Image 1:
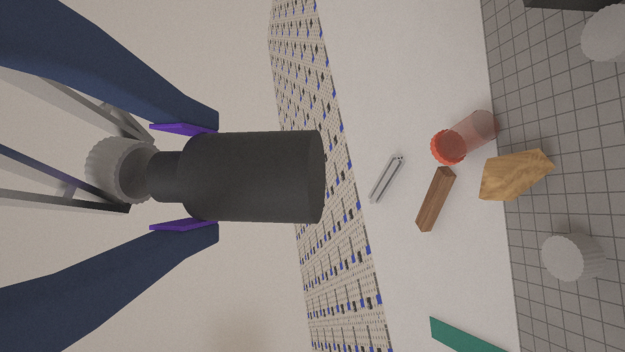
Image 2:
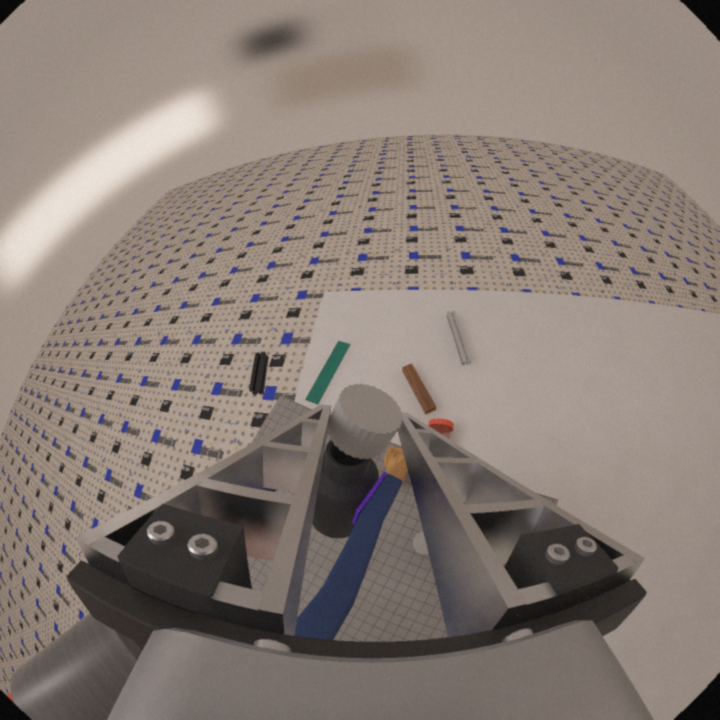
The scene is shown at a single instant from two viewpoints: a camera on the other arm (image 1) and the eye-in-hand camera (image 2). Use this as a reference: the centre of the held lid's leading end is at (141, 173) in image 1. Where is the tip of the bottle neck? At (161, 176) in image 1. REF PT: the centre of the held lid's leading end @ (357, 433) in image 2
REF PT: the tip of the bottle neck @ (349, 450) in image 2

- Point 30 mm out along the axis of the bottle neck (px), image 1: (108, 176)
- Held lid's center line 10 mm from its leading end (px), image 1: (125, 169)
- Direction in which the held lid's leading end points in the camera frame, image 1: [0.92, 0.19, -0.34]
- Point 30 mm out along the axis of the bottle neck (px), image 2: (356, 409)
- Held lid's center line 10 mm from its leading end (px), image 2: (364, 419)
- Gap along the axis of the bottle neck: 13.1 mm
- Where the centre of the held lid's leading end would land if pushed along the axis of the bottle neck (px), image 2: (354, 449)
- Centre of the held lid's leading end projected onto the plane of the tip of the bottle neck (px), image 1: (164, 173)
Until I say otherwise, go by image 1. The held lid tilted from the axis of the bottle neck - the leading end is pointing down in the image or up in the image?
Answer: Down
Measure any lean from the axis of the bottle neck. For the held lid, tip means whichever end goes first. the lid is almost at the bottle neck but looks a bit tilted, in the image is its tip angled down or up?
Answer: its tip is angled down.
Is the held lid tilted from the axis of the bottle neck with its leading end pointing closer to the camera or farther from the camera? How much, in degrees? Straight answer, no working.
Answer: 7 deg closer
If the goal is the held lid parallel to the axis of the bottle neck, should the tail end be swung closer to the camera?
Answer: Yes
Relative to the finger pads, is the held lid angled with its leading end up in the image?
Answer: No
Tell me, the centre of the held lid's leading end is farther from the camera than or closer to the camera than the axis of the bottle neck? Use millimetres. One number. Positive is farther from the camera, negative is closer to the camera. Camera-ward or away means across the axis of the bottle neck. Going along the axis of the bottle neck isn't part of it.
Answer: 2.3
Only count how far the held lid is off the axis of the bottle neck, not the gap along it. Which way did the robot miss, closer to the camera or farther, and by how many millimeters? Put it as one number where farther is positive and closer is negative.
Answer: +2.3 mm
